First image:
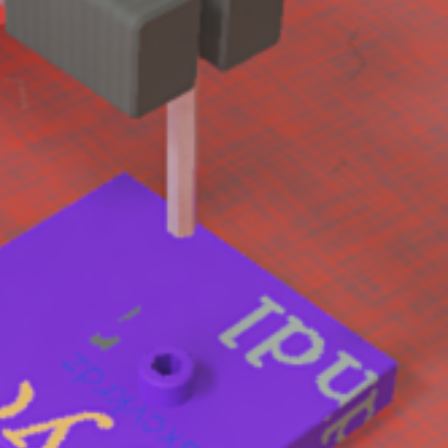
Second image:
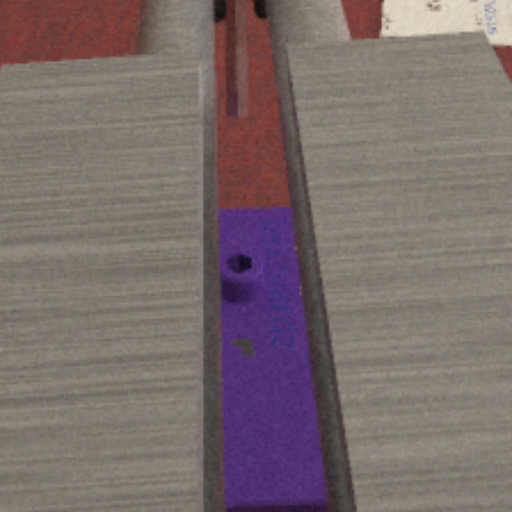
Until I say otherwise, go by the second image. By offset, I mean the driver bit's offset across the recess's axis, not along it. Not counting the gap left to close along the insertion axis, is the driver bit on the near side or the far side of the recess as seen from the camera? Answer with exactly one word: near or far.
far
